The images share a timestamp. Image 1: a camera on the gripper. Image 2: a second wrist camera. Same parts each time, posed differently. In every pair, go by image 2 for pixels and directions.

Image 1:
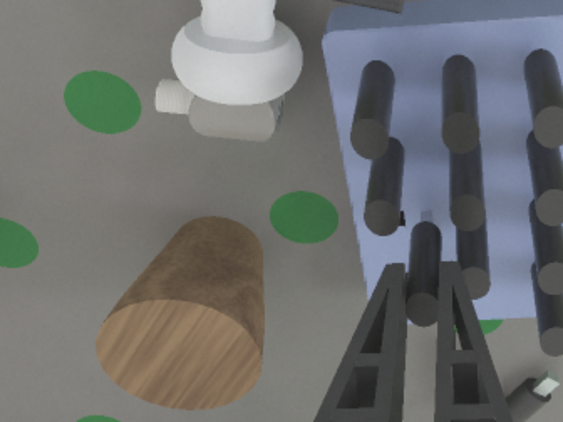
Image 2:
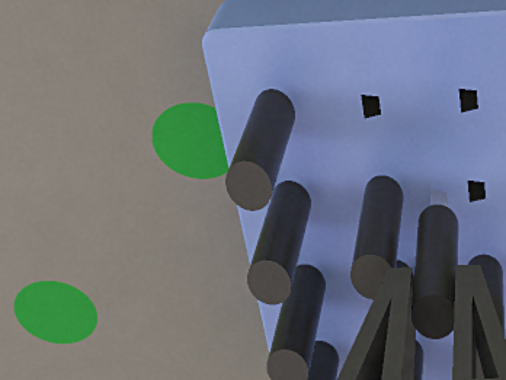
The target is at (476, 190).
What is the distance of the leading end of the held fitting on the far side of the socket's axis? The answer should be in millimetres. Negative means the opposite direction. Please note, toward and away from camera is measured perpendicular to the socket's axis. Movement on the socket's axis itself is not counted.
+1.5
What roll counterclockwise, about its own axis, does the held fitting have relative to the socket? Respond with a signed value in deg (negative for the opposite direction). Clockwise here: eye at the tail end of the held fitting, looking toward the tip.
-1
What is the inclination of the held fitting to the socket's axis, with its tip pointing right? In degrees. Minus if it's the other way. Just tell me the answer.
0

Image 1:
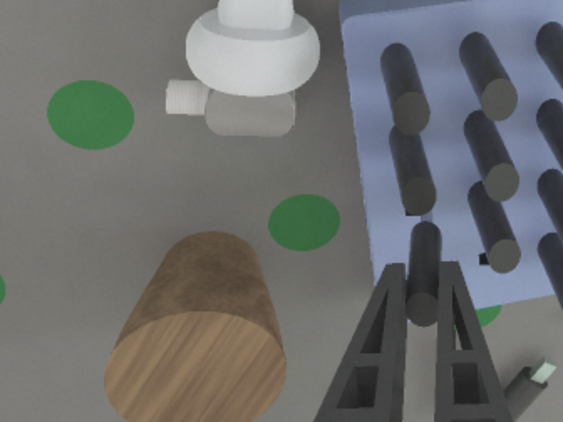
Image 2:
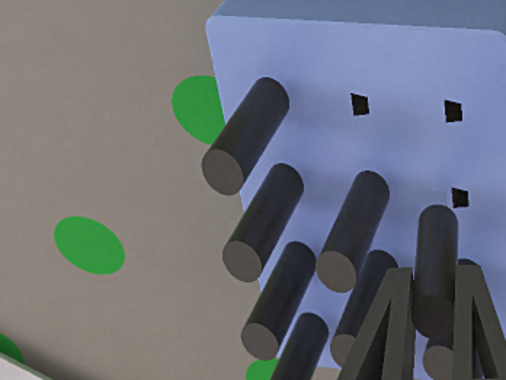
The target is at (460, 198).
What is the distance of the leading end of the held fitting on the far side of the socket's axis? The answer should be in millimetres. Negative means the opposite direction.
-0.3
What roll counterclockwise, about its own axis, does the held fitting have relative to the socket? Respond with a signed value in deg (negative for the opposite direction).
0
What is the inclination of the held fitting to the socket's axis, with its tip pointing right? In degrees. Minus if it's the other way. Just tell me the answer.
-10

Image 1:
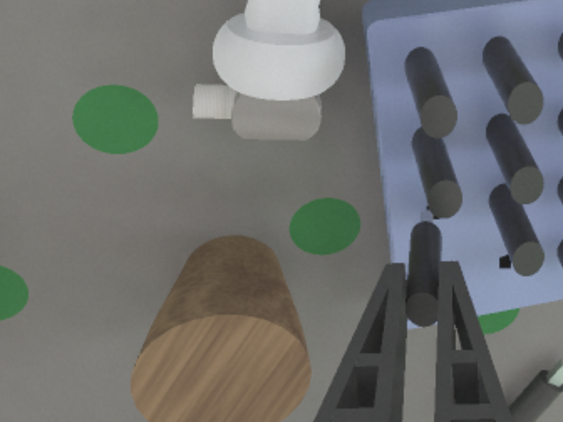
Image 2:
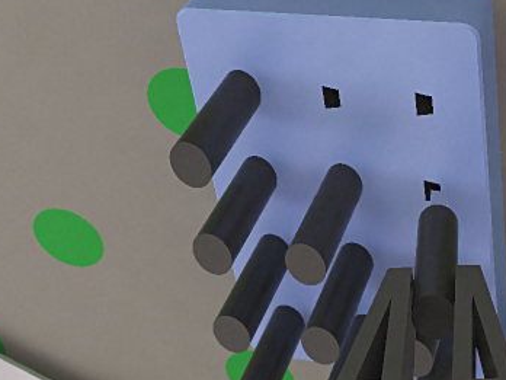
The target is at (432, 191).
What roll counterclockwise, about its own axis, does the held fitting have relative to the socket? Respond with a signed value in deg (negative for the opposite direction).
0
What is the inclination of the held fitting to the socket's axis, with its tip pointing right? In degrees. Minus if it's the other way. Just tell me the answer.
-10

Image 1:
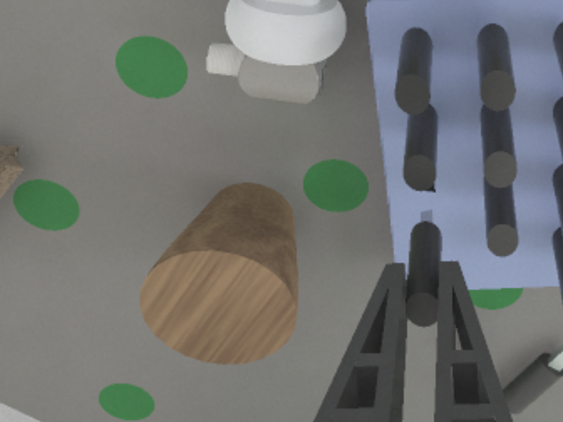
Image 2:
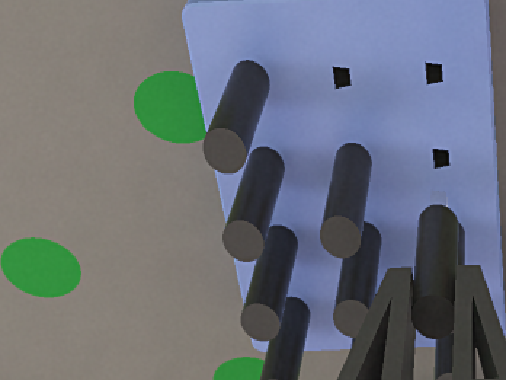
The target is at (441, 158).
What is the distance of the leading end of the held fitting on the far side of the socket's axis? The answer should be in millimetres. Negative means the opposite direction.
0.0
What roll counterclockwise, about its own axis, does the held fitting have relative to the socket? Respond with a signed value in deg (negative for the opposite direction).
0
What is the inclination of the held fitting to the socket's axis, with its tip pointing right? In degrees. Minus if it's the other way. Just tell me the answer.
0

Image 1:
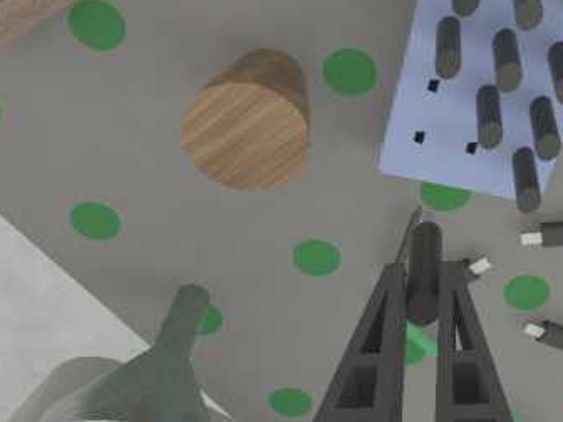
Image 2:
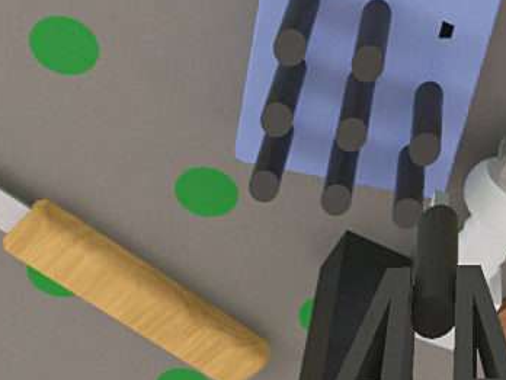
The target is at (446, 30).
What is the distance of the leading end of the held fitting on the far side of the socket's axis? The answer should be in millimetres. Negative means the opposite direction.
-0.1
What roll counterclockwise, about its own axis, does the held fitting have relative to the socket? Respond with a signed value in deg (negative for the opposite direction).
0
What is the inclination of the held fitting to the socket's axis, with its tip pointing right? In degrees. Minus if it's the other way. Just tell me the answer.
0
